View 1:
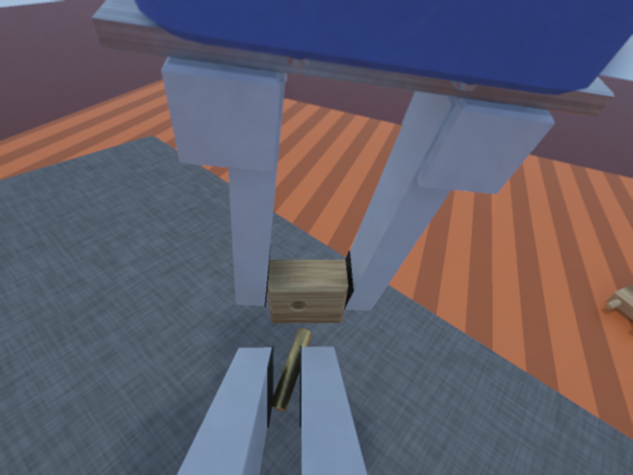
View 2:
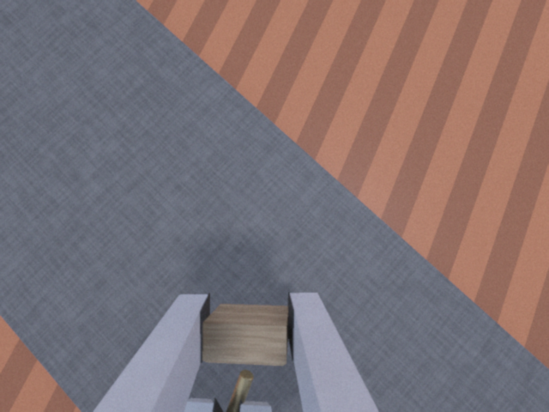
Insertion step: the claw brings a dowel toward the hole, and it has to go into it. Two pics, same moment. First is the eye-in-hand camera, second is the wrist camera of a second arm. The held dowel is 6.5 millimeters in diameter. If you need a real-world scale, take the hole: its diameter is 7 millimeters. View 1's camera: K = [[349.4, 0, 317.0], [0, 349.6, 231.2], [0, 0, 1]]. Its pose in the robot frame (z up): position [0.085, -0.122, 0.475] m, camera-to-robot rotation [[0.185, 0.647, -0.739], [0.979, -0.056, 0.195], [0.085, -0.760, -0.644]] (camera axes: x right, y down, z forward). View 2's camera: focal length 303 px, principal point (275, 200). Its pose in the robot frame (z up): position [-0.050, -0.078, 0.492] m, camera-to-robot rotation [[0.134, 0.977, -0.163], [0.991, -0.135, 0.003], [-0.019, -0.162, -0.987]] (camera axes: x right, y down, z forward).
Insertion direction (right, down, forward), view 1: [-0.03, -0.72, 0.70]
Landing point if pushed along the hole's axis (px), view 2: (247, 349)
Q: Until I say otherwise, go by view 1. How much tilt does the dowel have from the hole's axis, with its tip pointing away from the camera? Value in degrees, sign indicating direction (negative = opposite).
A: -6.9
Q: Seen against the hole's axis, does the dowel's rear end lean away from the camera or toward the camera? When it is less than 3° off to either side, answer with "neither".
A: Away
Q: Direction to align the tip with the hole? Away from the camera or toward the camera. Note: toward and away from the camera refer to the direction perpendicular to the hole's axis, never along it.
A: Toward
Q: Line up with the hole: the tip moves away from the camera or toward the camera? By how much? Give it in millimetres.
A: Toward, 3 mm
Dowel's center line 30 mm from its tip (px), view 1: (279, 404)
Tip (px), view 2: (247, 374)
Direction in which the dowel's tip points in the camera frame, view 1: [0.31, -0.75, 0.59]
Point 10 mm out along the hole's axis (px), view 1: (298, 327)
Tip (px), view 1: (305, 331)
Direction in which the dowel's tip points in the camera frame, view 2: [0.33, -0.94, -0.07]
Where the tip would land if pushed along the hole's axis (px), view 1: (305, 309)
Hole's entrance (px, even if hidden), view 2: (239, 351)
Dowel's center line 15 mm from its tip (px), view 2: (236, 404)
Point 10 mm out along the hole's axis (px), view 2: (239, 375)
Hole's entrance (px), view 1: (298, 306)
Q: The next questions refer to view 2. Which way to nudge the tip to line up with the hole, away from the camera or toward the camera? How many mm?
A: Toward, 2 mm
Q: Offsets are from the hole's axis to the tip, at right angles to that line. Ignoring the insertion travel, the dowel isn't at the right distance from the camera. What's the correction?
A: Bring it closer to the camera.
